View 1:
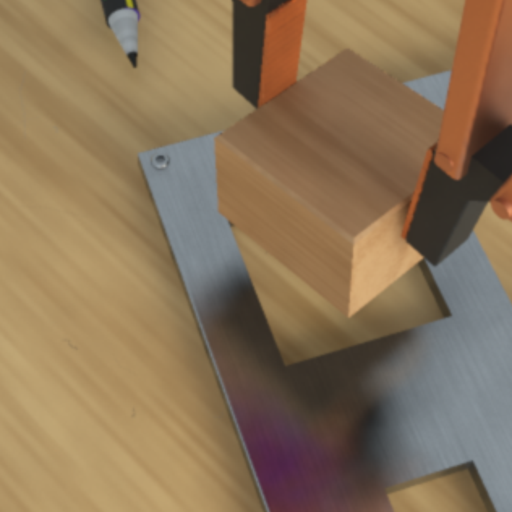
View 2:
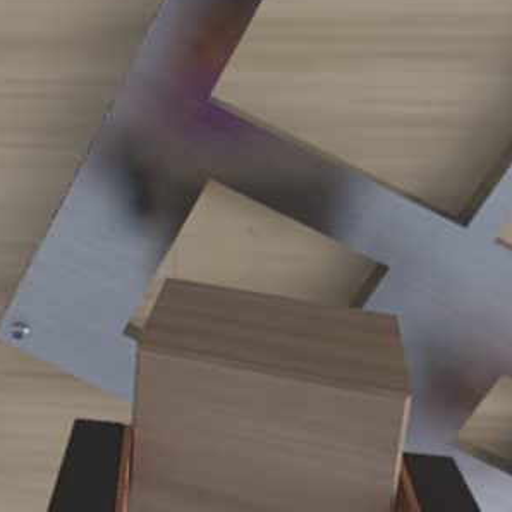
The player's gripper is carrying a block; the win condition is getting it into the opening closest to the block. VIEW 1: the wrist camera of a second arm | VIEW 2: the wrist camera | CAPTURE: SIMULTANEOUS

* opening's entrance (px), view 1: [336, 265]
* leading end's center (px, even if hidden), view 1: [345, 216]
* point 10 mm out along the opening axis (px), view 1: [340, 247]
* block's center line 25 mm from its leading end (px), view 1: [349, 149]
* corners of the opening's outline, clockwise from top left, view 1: [226, 216], [382, 173], [452, 315], [285, 365]
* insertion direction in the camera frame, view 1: [0.01, 0.54, 0.84]
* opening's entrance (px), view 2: [251, 301]
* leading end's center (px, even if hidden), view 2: [267, 393]
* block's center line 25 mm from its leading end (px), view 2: [257, 469]
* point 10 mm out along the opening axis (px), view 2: [254, 323]
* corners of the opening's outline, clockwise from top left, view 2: [210, 179], [390, 267], [289, 414], [121, 333]
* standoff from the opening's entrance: 31.9 mm
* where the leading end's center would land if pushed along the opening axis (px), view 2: [255, 312]
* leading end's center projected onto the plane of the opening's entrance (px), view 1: [332, 274]
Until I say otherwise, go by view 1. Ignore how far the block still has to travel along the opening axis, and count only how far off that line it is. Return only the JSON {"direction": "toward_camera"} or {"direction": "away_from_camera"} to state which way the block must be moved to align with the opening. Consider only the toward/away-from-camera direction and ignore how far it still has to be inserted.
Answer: {"direction": "away_from_camera"}
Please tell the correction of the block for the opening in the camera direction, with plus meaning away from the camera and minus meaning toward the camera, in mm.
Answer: +3.1 mm
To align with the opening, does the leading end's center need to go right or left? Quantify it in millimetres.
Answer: right, 0.6 mm
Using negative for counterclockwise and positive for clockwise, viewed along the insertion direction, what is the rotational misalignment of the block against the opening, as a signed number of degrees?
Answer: -23.5°
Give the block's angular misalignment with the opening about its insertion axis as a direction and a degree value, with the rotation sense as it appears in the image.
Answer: anticlockwise 23.5 deg
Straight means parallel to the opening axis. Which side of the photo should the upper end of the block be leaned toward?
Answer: The right.
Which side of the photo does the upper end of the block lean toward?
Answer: The left.
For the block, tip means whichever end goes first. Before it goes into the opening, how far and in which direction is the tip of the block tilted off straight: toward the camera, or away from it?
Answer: 8.4° toward the camera
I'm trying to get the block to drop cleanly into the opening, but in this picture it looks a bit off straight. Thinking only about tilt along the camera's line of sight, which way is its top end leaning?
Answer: Away from the camera
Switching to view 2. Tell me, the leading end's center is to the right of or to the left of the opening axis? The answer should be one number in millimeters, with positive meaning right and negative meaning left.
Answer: 0.6
